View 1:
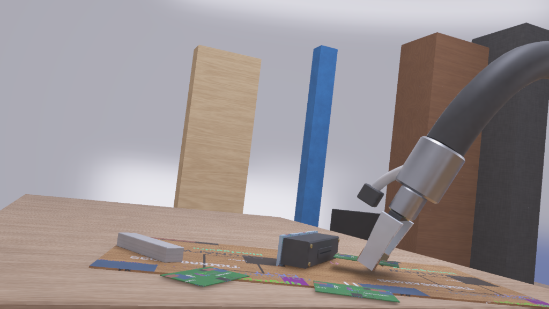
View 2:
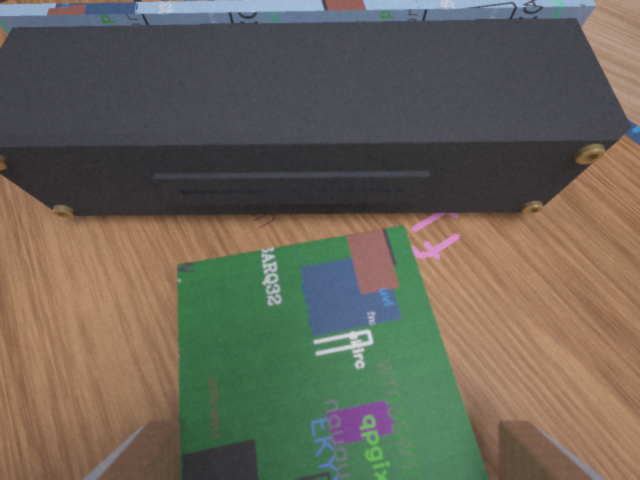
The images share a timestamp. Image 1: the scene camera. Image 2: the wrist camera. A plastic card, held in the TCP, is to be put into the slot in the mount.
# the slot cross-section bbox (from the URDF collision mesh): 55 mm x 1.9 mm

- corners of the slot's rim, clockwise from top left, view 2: (182, 190), (402, 188), (401, 192), (185, 194)
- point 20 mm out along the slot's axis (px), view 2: (289, 268)
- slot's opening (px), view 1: (325, 252)
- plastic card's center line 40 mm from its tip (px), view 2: (327, 437)
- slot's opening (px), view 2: (292, 191)
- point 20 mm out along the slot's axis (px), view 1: (339, 254)
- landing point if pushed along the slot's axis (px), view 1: (325, 253)
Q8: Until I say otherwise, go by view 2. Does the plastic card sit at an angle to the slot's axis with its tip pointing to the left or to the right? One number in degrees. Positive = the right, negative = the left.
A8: -11
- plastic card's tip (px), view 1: (334, 255)
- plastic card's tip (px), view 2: (293, 244)
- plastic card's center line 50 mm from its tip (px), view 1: (371, 260)
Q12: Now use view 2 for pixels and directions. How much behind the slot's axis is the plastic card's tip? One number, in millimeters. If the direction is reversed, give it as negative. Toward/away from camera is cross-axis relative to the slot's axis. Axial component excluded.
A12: 2.1
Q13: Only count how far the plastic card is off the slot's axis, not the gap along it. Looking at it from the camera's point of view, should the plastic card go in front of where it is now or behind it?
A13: front
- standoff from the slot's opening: 13.3 mm
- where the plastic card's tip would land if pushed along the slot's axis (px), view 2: (295, 196)
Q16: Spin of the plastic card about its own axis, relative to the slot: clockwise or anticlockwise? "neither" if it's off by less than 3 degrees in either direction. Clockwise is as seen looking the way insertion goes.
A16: neither
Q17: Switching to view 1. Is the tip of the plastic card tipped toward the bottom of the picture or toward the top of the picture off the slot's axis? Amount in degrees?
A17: down, 1 degree
